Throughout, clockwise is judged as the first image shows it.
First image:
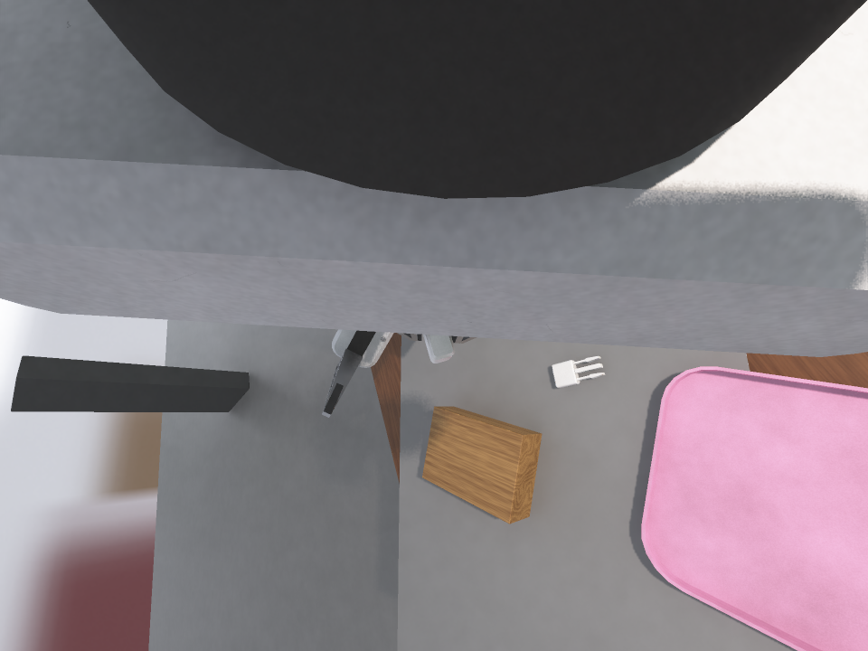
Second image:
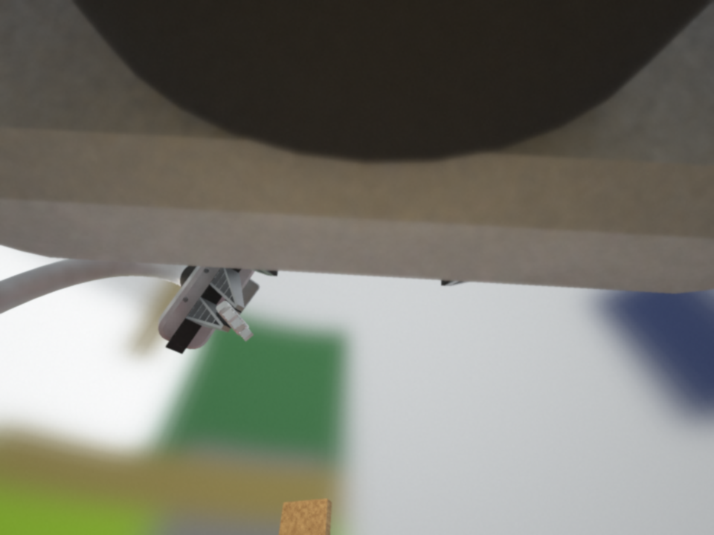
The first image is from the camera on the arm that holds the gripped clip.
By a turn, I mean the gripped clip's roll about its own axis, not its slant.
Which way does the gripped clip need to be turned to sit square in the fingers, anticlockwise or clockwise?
Clockwise

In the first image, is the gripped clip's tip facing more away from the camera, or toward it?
Away
